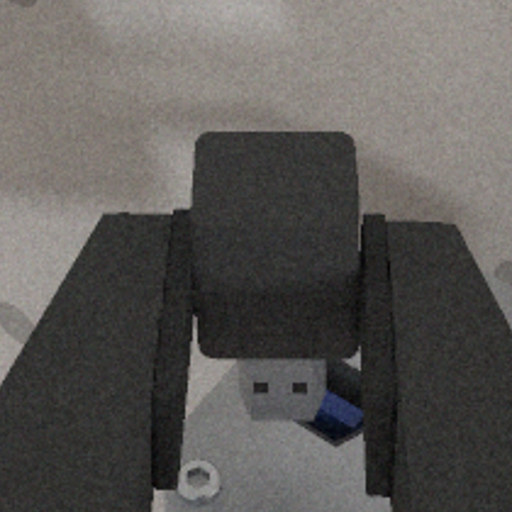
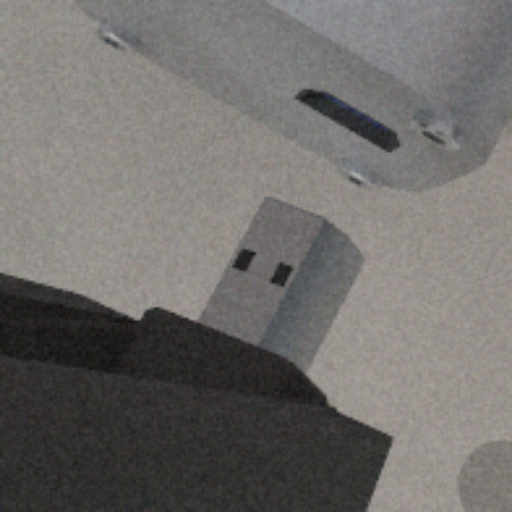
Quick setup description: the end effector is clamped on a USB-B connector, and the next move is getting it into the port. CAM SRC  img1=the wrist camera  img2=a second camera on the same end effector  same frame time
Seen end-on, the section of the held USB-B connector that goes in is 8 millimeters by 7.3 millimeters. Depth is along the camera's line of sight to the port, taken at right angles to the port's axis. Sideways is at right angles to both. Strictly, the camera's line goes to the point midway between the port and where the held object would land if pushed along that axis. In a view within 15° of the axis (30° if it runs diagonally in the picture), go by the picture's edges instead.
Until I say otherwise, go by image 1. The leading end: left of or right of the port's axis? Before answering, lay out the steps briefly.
Leading end at (282, 386), port at (333, 399)
Gap along the axis ≈ 11.1 mm
Pushed straight in, it lands at (280, 456)
Its miss has a component of 49.9 px left
Scale that way ≈ 10.26 px/mm
Offset = 49.9 / 10.26 = 4.9 mm
Final answer: Left
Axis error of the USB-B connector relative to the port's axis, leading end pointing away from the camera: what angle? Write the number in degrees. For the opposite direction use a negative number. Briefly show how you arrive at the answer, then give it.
If it were straight, the USB-B connector would be seen about 36° from end-on
It's seen about 32° from end-on
Its back end leans 36 - 32 = 4° closer to the camera, so its leading end points farther from the camera
Final answer: 4
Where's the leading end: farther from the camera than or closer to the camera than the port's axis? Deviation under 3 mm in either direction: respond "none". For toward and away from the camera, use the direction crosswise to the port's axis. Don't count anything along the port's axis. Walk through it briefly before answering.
Image 1: leading end at (282, 386), port at (333, 399)
Image 2: leading end at (311, 224), port at (351, 118)
Let g be the gap along the axis, d the offset away from image 1's camera, and s the offset to the right in image 1
s ≈ -4.9 mm
In image 1 it looks 0.8 mm out along the axis: 0.58 g + 0.82 d + 0.02 s = 0.8
In image 2 it looks 9.2 mm out along the axis: 0.98 g + 0.19 d + 0.09 s = 9.2
Solving: g = 11.2 mm, d = -6.8 mm
Final answer: Closer
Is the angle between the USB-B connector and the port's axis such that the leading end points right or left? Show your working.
Leading end at (282, 386)
30 mm back along its center line: (274, 186)
If it were straight, that would be at (289, 168)
The difference has a component of 13.9 px left
At about 12.19 px/mm, that's 13.9 / 12.19 = 1.1 mm
Its back end leans asin(1.1 / 30) = 2° that way, so its leading end points right
Final answer: Right
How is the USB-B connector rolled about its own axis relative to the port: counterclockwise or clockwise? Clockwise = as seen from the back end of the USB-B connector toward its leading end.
Counterclockwise
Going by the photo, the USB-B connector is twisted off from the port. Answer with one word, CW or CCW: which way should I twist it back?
CW
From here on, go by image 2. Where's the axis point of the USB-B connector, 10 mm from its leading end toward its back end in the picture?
(254, 330)
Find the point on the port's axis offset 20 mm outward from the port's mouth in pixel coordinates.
(240, 321)
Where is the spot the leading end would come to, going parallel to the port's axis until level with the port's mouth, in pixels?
(374, 107)
